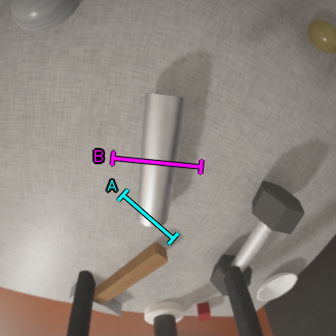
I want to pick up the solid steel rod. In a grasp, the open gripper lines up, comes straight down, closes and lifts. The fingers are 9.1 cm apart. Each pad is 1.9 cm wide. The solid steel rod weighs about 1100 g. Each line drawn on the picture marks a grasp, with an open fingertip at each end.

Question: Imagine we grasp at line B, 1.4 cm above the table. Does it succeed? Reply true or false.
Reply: true
